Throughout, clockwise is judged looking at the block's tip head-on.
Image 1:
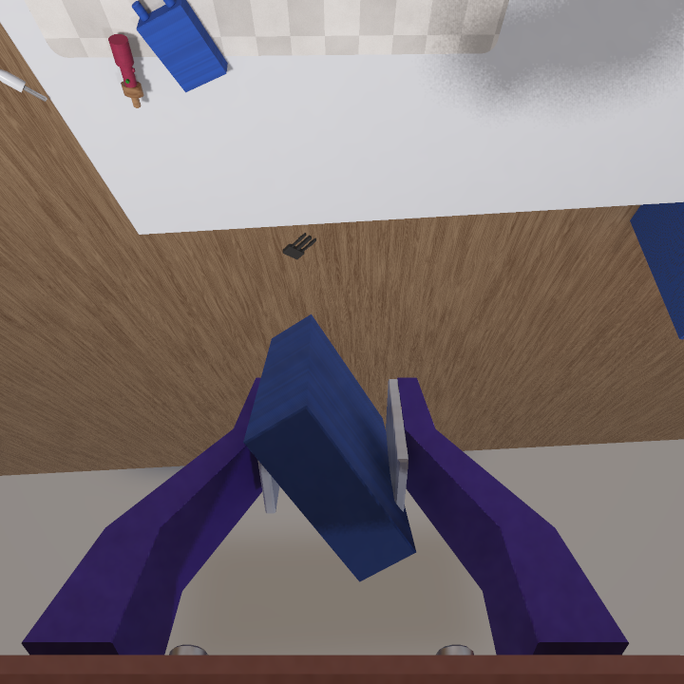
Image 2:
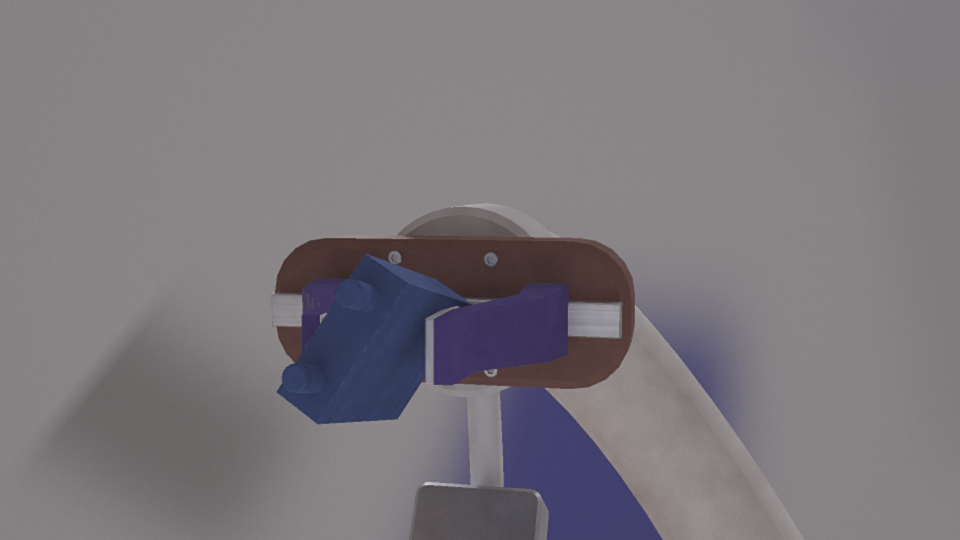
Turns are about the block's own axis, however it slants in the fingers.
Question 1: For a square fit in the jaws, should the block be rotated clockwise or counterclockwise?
counterclockwise
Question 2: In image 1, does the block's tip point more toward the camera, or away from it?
away
